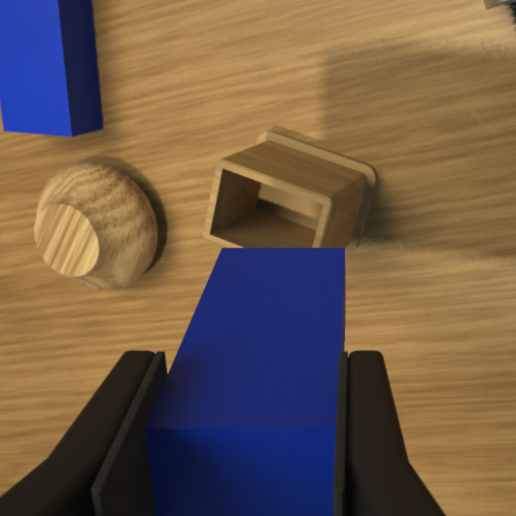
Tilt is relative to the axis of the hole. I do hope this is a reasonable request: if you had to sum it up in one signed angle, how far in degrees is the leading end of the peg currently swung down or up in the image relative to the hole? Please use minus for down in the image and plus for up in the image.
+5°

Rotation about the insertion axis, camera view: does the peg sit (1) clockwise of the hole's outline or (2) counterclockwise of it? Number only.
2

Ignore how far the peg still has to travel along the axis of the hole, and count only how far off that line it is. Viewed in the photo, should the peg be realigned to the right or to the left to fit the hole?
Left

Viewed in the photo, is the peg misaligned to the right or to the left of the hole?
Right

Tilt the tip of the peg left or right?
Right

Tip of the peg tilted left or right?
Left

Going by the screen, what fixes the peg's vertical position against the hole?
Bring it higher

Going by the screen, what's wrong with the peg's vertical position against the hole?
It's low
